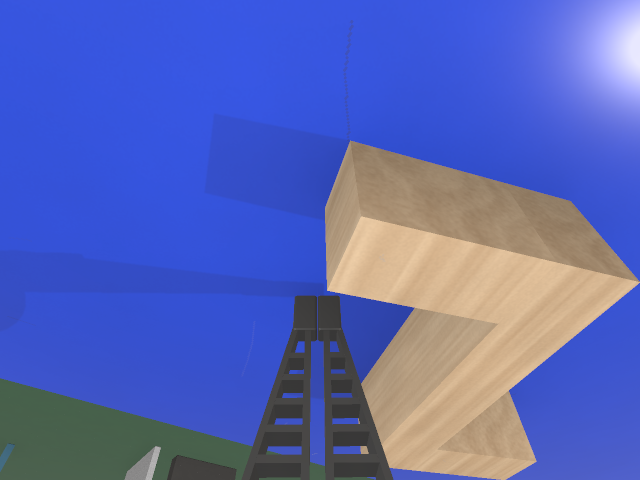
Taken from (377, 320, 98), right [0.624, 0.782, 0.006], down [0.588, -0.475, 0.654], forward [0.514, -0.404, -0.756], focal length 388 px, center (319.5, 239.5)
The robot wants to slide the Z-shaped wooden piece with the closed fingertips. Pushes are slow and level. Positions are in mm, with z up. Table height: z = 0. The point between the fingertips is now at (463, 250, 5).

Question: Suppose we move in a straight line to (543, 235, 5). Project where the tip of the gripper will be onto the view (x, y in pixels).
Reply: (394, 396)

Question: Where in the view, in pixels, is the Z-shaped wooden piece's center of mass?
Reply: (448, 355)

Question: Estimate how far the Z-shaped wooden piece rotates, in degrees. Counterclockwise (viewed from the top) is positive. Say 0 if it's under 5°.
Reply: 15
